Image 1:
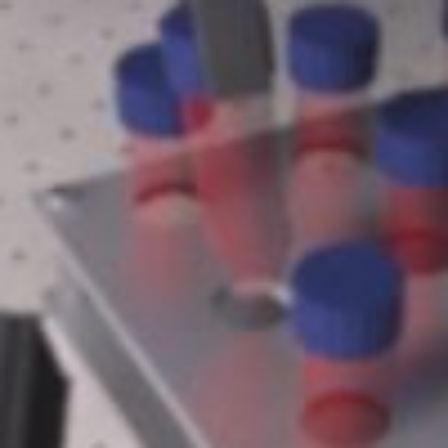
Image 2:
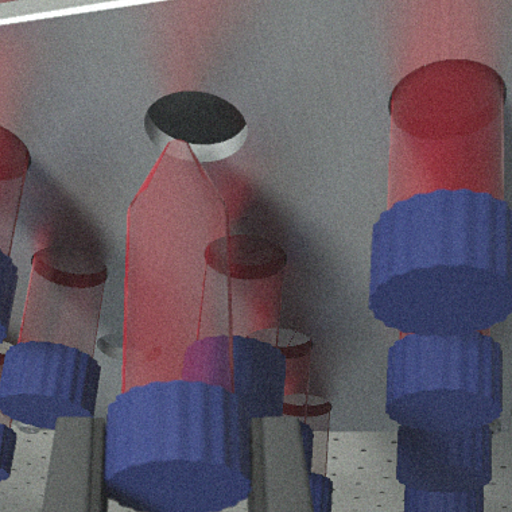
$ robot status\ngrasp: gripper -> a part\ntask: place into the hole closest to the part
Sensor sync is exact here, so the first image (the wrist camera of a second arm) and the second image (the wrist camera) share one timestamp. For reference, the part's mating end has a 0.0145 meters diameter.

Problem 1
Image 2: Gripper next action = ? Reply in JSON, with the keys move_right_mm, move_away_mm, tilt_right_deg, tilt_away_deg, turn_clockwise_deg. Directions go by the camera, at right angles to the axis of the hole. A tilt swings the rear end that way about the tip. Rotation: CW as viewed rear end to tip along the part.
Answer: {"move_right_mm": 2.2, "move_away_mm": -1.6, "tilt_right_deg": -6, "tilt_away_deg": 7, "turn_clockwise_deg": 0}

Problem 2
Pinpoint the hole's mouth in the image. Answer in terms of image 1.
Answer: [252, 304]

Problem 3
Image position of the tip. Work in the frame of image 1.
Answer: [261, 300]

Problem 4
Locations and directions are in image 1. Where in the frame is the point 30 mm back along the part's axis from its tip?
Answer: [236, 152]

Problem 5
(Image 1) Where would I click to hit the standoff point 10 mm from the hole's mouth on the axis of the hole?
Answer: [251, 260]

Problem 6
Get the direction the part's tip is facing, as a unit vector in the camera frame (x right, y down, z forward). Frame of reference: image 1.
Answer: [0.08, 0.80, 0.60]

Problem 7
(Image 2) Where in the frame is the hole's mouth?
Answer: [195, 128]

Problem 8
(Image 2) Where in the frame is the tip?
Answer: [177, 148]

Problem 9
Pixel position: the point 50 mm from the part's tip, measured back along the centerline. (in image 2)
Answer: [177, 454]

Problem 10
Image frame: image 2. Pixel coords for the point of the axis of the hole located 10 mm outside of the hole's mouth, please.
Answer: [188, 185]

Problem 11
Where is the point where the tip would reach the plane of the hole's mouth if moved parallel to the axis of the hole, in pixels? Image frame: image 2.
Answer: [179, 133]

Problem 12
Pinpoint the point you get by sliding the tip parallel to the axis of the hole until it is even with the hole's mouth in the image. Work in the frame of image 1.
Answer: [262, 311]

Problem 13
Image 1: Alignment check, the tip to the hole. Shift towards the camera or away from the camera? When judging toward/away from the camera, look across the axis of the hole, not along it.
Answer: Away

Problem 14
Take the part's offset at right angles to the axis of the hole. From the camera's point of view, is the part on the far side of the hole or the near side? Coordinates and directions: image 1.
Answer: The near side

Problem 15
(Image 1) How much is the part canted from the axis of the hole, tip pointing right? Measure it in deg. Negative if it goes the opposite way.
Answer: 7.4

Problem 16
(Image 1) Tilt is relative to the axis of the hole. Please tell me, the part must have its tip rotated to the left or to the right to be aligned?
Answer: To the left.
